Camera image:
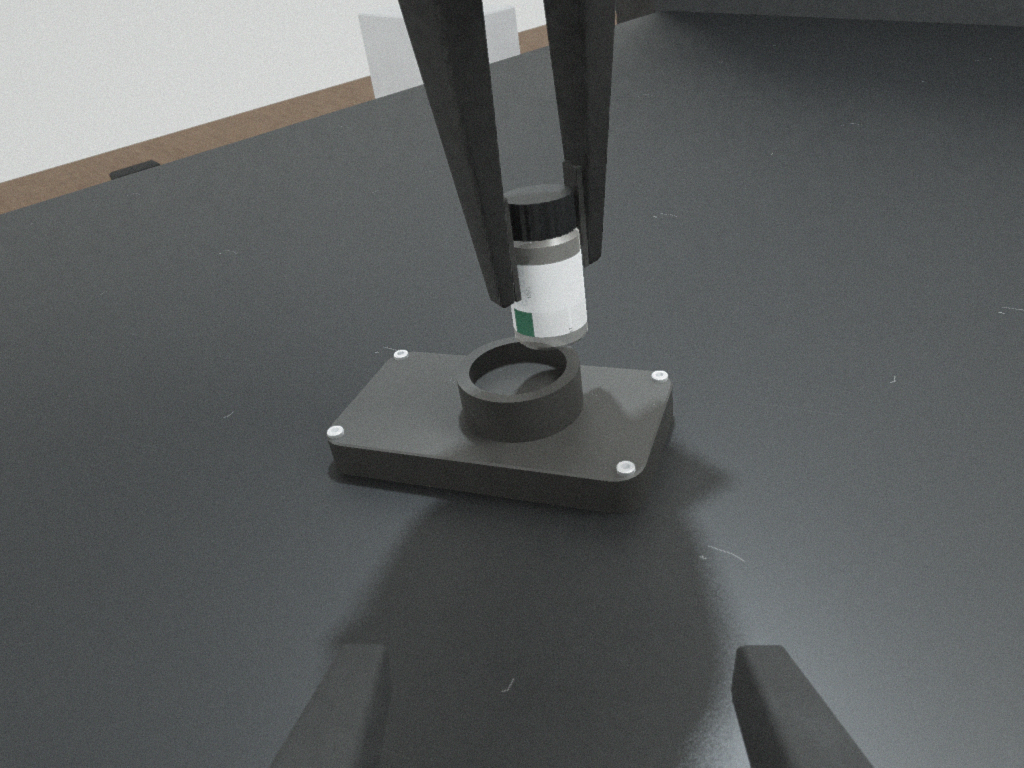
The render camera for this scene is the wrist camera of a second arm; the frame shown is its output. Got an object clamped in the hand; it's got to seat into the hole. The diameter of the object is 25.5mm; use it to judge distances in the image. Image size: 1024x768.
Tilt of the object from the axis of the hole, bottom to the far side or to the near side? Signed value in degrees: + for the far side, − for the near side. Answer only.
-6
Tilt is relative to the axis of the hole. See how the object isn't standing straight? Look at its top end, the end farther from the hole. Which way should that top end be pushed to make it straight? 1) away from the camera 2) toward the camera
2
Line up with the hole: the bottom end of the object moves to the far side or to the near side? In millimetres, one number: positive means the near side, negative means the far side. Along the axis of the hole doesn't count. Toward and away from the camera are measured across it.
0.0
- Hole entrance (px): [517, 366]
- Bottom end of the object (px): [551, 336]
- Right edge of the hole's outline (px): [566, 360]
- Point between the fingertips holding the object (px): [547, 280]
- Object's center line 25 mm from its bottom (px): [544, 269]
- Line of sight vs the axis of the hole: 58°
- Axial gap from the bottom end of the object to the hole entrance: 10.4 mm
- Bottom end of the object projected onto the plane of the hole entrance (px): [554, 361]
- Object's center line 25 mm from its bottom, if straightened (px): [544, 272]
